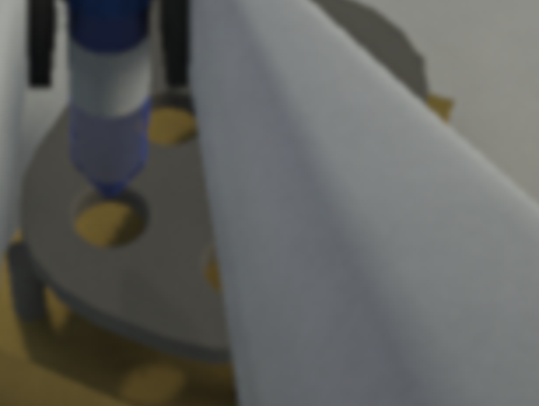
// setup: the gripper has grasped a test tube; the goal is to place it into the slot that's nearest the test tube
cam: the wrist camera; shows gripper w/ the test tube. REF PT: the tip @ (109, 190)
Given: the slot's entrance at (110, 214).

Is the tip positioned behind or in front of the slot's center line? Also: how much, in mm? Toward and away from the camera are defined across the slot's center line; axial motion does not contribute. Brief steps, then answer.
Tip at (109, 190), slot at (110, 214)
Gap along the axis ≈ 8.3 mm
Pushed straight in, it lands at (109, 225)
Its miss has a component of 10.2 px toward the viewer
Scale that way ≈ 6.11 px/mm
Offset = 10.2 / 6.11 = 1.7 mm
So: in front, 1.7 mm
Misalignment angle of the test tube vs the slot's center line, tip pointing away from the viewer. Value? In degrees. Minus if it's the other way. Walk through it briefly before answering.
If it were straight, the test tube would be seen about 35° from end-on
It's seen about 34° from end-on
Its tail end leans 35 - 34 = 1° toward the viewer, so its tip points away from the viewer
So: +1
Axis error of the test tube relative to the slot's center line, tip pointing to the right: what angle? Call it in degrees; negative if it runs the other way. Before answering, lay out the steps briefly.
Tip at (109, 190)
30 mm back along its center line: (108, 38)
If it were straight, that would be at (107, 37)
The difference has a component of 1.1 px to the right
At about 9.1 px/mm, that's 1.1 / 9.1 = 0.1 mm
Its tail end leans asin(0.1 / 30) = 0° that way
So: 0
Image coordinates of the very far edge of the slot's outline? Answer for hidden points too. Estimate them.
(109, 185)
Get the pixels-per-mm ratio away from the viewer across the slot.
6.1
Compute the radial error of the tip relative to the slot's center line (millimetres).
1.7 mm
